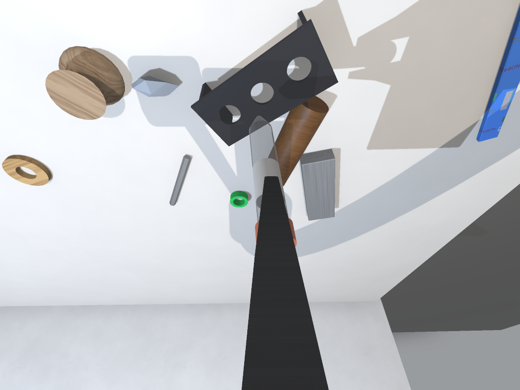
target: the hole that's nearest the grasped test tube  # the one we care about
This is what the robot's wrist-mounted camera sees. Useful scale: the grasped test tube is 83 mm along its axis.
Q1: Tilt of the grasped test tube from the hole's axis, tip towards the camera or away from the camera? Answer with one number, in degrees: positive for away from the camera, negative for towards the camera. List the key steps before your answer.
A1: If it were straight, the grasped test tube would be seen about 32° from end-on
It's seen about 35° from end-on
Its back end leans 35 - 32 = 3° away from the camera, so its tip points towards the camera
Final answer: -3
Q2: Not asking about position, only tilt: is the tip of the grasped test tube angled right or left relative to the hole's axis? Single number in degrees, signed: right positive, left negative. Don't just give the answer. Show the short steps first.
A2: Tip at (258, 118)
30 mm back along its center line: (263, 152)
If it were straight, that would be at (260, 150)
The difference has a component of 2.9 px right
At about 1.95 px/mm, that's 2.9 / 1.95 = 1.5 mm
Its back end leans asin(1.5 / 30) = 3° that way, so its tip points left
Final answer: -3
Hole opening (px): (262, 94)
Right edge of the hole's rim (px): (273, 93)
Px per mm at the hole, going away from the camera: 1.4
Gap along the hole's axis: 28.4 mm
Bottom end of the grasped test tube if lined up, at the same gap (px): (264, 118)
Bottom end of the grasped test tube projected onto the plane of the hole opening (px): (257, 94)
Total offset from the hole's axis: 3.1 mm
